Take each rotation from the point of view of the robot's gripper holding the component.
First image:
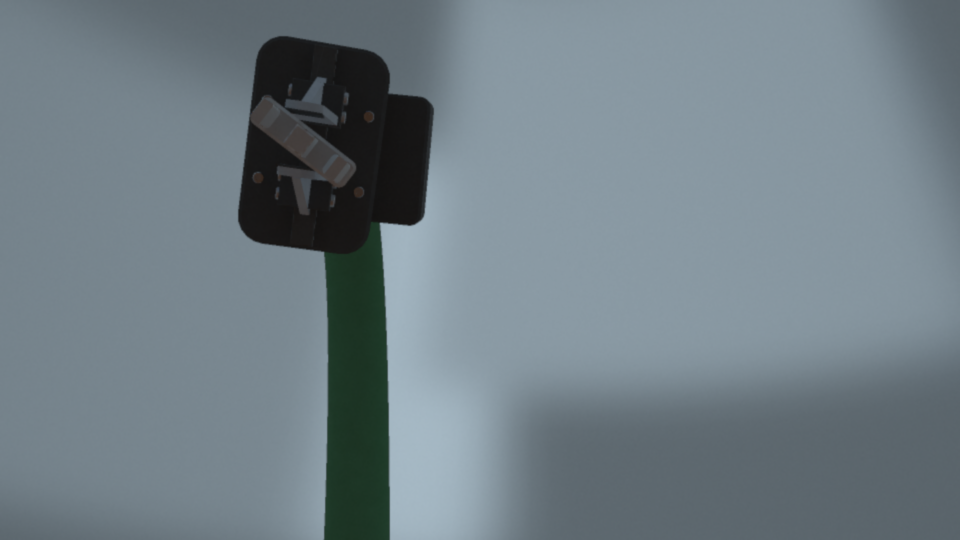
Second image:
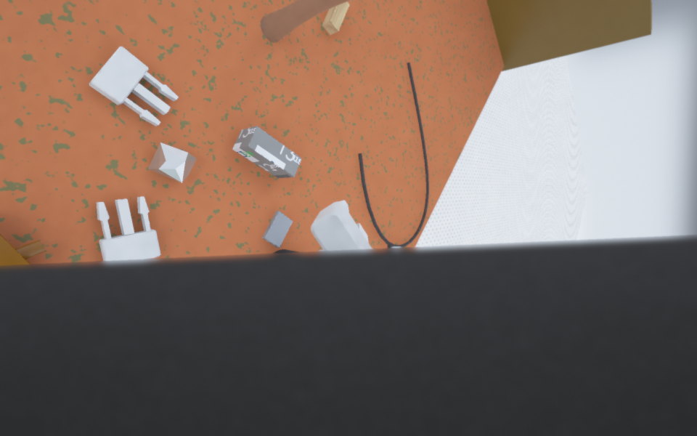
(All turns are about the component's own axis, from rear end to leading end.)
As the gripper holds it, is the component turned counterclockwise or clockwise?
Counterclockwise
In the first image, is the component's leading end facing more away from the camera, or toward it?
Toward
